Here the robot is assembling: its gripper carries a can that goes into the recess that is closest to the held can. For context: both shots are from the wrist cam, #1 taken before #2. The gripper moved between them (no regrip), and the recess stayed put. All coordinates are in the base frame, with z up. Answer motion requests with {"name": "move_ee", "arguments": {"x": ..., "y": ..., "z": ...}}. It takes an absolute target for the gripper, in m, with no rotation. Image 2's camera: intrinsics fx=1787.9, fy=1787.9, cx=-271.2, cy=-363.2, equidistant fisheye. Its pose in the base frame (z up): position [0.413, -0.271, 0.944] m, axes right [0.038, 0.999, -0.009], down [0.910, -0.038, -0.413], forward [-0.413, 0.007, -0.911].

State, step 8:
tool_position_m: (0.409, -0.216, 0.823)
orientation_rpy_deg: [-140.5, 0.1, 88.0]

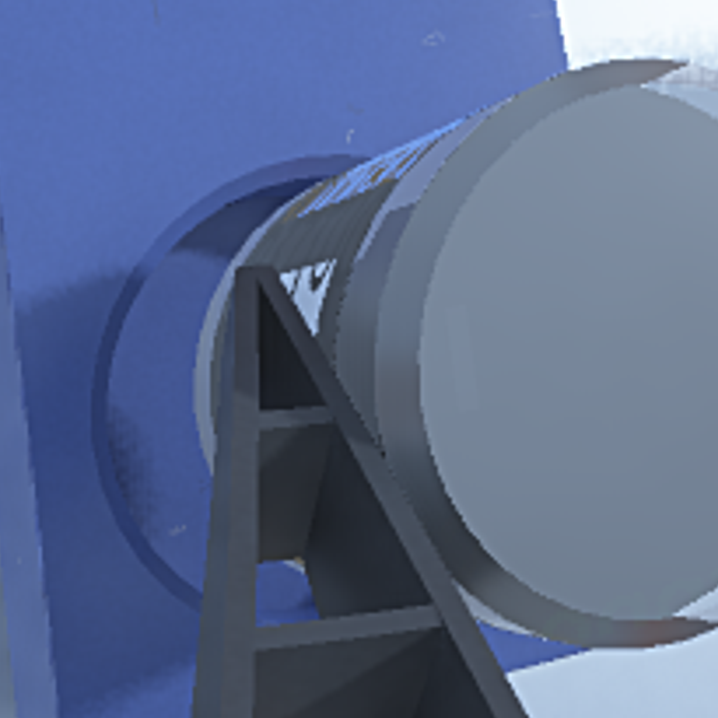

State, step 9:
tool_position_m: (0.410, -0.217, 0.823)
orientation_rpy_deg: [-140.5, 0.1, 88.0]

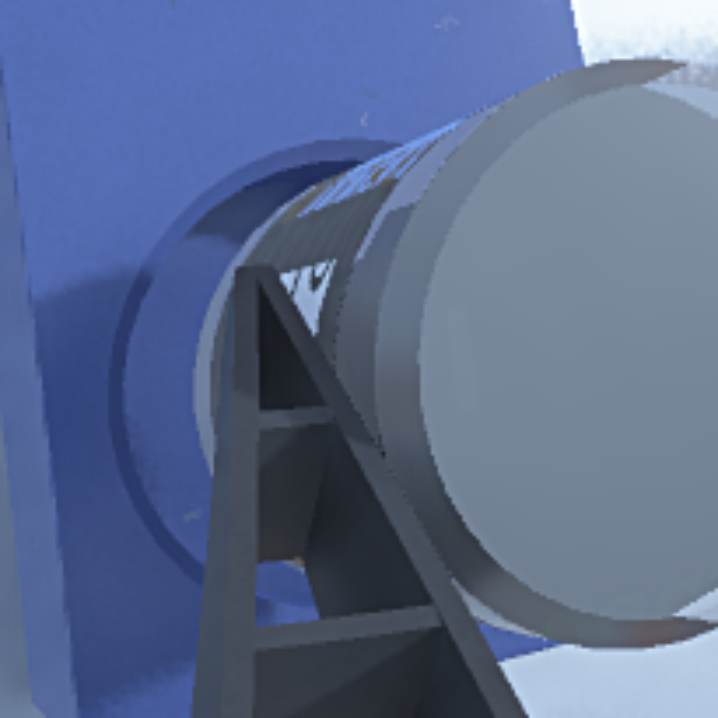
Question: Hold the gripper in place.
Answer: {"name": "move_ee", "arguments": {"x": 0.410, "y": -0.217, "z": 0.823}}
